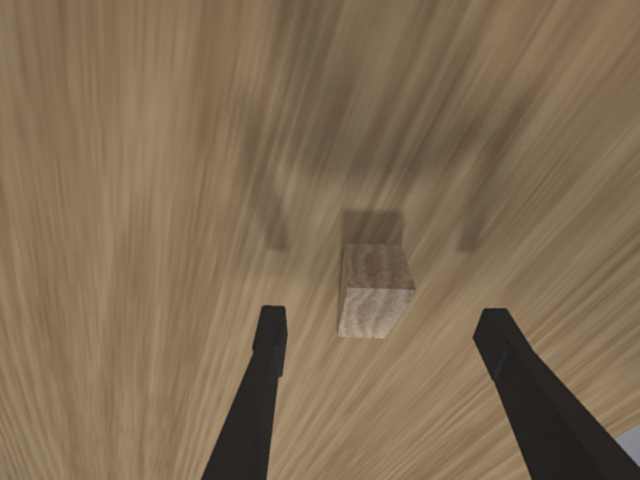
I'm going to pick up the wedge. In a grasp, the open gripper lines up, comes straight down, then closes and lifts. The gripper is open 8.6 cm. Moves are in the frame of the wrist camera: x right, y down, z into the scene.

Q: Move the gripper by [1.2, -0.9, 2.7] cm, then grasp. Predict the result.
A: It's held firmly, and lifts cleanly.

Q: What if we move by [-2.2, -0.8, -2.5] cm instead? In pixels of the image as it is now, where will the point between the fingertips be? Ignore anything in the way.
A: [335, 317]

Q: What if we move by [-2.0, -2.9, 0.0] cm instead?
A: [336, 259]

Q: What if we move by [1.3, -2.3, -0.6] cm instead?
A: [413, 272]

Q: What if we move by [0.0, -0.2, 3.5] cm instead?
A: [369, 303]
